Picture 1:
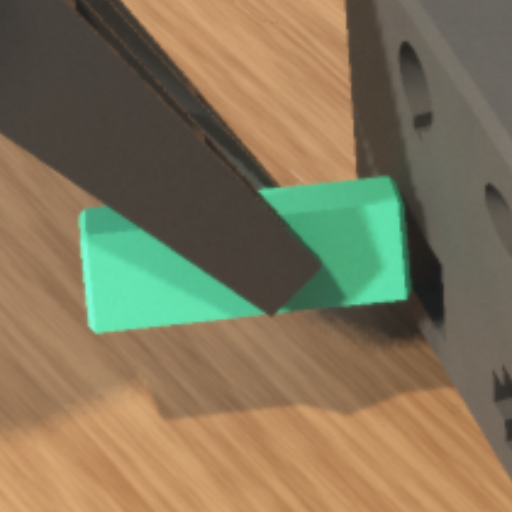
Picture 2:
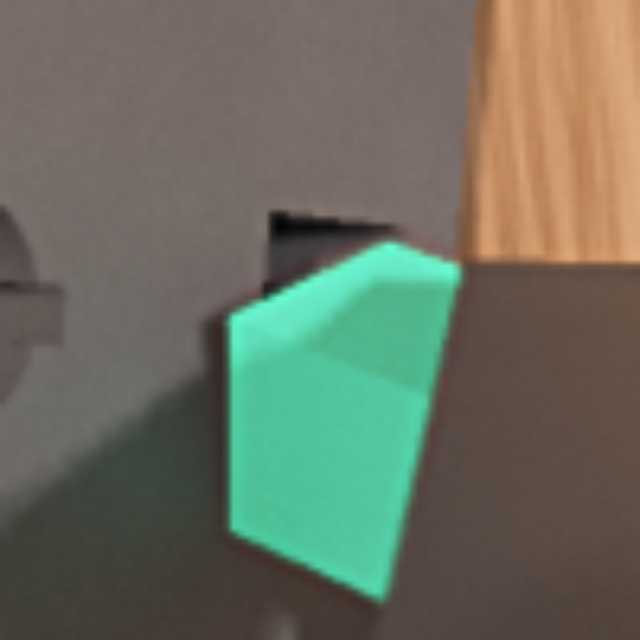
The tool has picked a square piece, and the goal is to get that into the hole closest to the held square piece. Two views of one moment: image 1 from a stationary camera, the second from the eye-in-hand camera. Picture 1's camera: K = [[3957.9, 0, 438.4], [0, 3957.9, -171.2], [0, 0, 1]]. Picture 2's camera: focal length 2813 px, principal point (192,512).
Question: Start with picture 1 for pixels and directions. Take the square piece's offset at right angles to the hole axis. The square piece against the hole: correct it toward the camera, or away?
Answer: away
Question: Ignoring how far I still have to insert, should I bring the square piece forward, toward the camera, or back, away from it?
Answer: I should bring it back.
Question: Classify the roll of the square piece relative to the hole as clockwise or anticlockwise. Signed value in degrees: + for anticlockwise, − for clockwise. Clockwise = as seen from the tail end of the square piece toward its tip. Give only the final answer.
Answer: 22
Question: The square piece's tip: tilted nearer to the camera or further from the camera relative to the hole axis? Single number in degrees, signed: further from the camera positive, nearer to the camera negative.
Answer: -10
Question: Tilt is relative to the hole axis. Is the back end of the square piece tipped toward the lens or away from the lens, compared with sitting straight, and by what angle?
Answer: Away from the lens, 10°
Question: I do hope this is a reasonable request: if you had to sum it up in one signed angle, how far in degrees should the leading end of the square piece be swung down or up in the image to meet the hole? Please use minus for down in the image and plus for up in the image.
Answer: +9°
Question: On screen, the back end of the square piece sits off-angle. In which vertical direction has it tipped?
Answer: Up
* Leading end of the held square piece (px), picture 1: (403,236)
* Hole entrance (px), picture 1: (426,275)
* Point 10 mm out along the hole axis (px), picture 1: (367,291)
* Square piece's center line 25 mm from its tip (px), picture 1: (248,253)
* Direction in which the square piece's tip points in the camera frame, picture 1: [0.99, -0.10, 0.09]
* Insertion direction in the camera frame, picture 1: [0.93, -0.23, 0.28]
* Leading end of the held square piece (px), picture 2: (299,380)
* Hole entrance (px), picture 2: (332,335)
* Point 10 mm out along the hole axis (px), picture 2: (448,343)
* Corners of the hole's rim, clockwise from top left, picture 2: (269,210), (407,227), (390,451), (251,449)
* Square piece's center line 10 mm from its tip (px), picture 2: (411,426)
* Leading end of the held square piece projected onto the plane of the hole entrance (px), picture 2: (272,378)
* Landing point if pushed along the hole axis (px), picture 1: (417,232)
